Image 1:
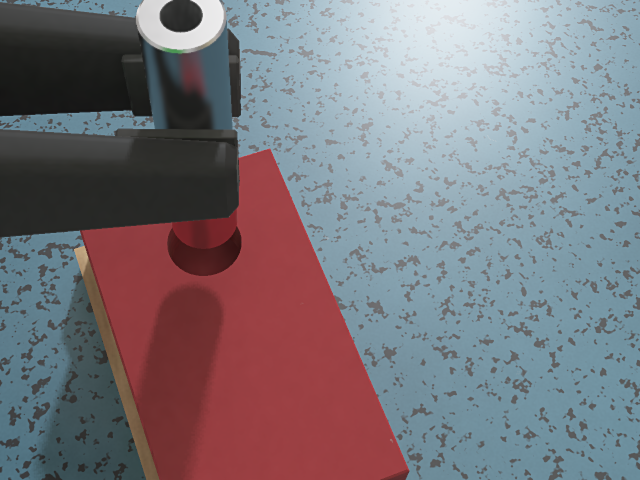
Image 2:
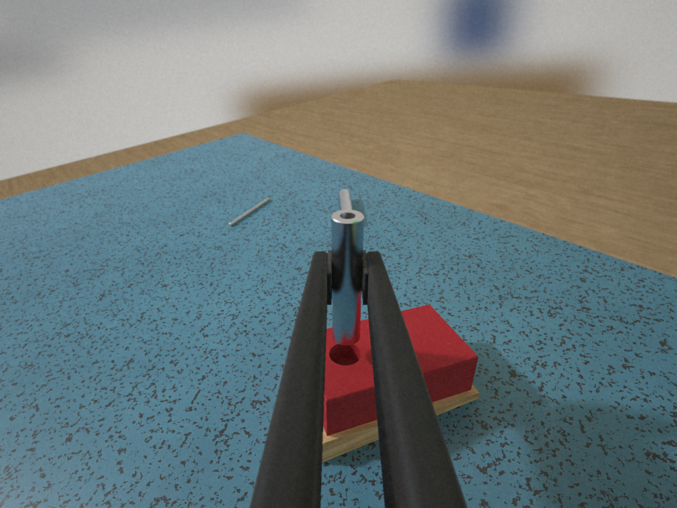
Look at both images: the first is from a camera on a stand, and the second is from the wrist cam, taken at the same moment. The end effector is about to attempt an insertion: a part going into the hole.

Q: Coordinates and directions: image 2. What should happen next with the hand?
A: It's lined up and straight, so guide it straight in.
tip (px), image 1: [204, 219]
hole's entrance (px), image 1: [204, 242]
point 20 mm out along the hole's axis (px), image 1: [199, 197]
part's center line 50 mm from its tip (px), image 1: [188, 75]
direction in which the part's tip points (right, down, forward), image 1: [-0.05, 0.46, 0.89]
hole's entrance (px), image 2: [345, 353]
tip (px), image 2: [346, 335]
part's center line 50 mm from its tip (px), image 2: [347, 247]
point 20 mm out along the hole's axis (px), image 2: [345, 322]
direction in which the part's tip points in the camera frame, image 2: [0.00, 0.87, 0.49]
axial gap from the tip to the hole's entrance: 11 mm
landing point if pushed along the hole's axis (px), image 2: [346, 352]
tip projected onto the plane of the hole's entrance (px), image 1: [207, 244]
